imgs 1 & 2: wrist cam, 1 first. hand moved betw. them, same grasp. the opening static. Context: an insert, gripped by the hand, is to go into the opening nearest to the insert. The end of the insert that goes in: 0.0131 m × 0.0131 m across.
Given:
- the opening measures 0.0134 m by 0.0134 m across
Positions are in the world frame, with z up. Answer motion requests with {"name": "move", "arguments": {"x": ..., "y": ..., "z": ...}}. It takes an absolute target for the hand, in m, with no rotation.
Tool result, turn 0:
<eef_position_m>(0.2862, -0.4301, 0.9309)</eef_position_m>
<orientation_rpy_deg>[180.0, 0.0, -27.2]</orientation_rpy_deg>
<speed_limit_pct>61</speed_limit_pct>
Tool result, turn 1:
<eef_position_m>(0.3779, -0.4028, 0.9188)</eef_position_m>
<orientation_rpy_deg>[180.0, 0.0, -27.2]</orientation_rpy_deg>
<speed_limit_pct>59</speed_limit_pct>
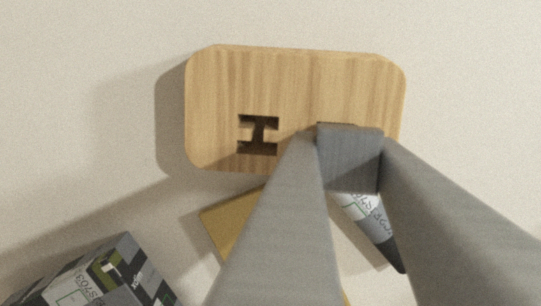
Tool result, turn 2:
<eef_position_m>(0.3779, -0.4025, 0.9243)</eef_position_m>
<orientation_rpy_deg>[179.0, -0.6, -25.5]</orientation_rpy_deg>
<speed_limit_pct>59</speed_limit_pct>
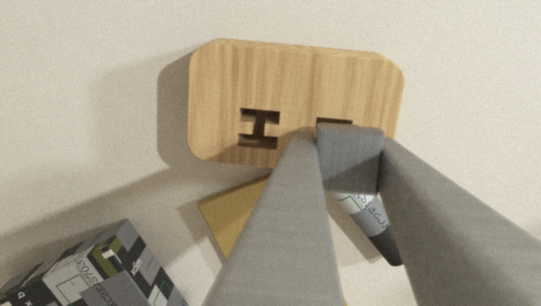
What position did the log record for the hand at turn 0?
(0.2862, -0.4301, 0.9309)

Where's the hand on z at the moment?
0.9243 m
